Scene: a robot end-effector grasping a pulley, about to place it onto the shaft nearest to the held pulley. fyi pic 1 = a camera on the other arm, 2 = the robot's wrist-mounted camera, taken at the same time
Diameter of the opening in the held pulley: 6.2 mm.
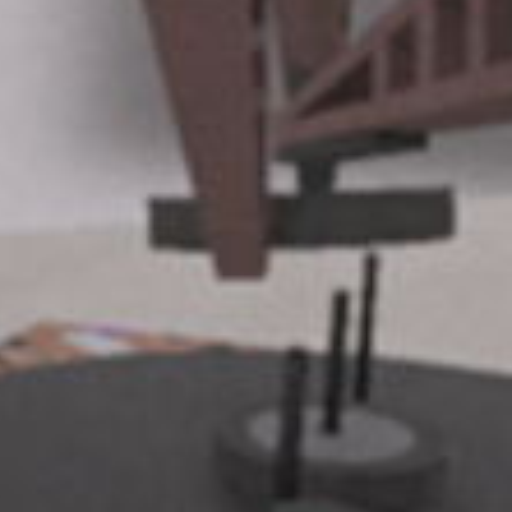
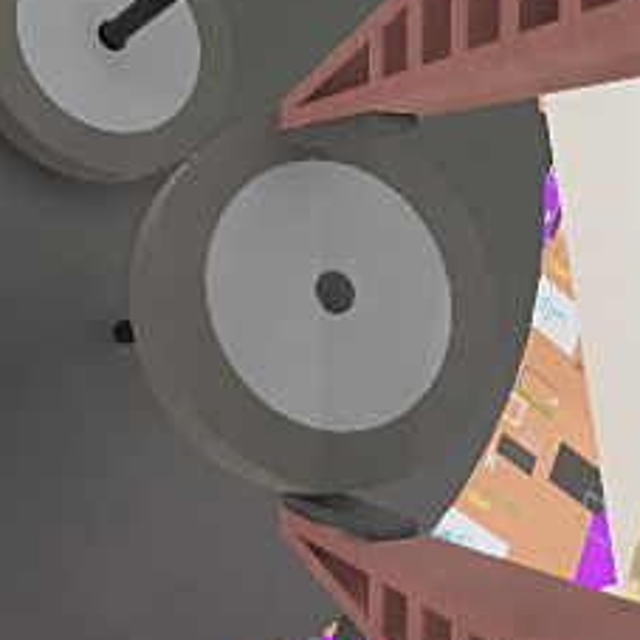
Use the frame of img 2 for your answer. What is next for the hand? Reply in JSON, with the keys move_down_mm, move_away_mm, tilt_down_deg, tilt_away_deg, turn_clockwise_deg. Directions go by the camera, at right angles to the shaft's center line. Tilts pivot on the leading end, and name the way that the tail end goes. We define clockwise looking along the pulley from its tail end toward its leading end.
{"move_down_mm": -2.7, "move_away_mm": 0.4, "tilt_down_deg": 6, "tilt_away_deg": 6, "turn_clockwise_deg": 0}
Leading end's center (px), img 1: (301, 243)
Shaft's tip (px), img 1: (297, 345)
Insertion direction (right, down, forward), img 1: [-0.06, 0.98, 0.18]
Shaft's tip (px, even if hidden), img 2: (236, 304)
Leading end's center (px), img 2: (305, 306)
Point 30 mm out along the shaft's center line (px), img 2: (349, 276)
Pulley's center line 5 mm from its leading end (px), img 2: (321, 298)
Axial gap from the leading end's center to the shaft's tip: 19 mm
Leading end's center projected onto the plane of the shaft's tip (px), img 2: (238, 321)
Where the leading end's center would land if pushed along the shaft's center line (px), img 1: (294, 348)
